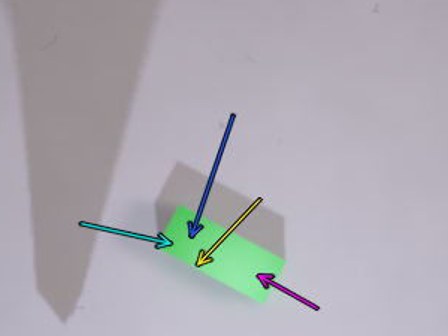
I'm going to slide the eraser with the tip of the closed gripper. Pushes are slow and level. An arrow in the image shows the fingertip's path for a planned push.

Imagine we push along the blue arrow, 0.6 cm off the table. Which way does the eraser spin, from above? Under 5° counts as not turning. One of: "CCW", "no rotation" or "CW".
CCW
